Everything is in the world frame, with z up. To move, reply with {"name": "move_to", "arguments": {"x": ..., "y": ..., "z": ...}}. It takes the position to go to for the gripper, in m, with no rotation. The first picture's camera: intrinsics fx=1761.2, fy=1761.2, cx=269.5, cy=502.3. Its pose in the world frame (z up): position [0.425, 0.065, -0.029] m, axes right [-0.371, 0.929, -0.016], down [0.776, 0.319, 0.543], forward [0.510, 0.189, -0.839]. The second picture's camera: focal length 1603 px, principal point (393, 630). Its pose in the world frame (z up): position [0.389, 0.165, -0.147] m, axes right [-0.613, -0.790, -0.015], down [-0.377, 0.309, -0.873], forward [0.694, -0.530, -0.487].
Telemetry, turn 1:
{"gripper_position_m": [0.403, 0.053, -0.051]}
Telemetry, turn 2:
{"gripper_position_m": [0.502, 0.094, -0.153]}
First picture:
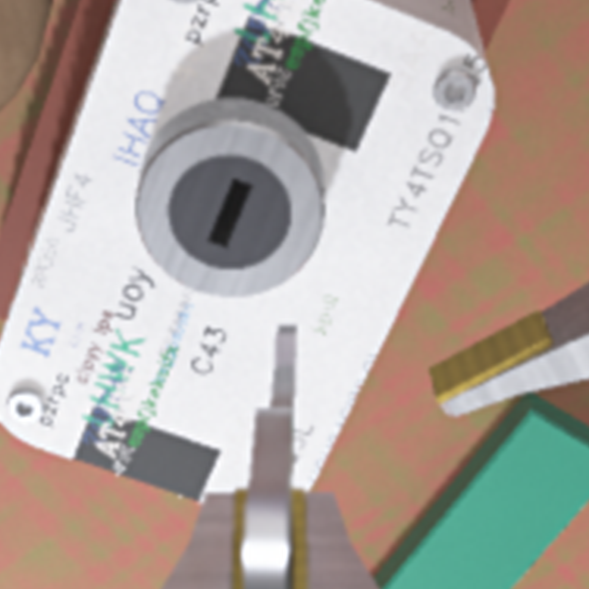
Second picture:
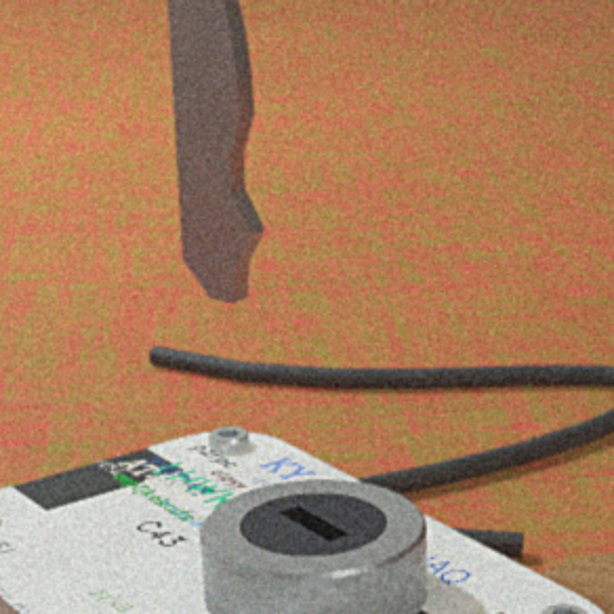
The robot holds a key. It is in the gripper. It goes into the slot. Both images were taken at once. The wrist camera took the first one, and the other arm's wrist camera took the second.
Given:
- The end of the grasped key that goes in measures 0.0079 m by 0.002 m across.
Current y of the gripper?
0.094

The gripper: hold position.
{"name": "move_to", "arguments": {"x": 0.502, "y": 0.094, "z": -0.153}}

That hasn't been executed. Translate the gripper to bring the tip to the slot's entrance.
{"name": "move_to", "arguments": {"x": 0.502, "y": 0.087, "z": -0.176}}
